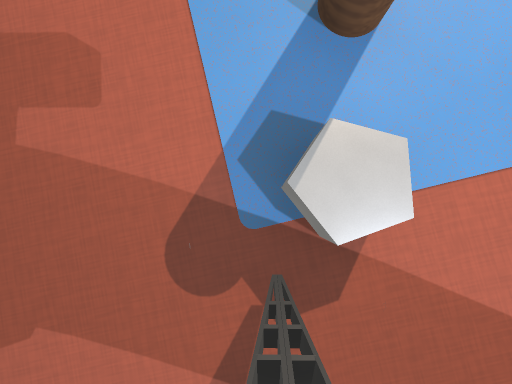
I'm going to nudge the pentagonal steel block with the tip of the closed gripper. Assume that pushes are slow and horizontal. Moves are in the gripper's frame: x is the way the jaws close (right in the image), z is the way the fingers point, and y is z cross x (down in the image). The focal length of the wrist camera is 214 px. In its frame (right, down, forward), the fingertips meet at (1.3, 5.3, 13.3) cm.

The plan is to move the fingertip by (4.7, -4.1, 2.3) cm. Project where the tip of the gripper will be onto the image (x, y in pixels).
(351, 201)

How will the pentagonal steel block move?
It slides, and turns counterclockwise by about 25° (seen from above).

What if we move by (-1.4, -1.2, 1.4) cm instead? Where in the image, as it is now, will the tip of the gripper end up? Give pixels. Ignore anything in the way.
(254, 247)

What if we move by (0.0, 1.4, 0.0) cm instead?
(276, 293)
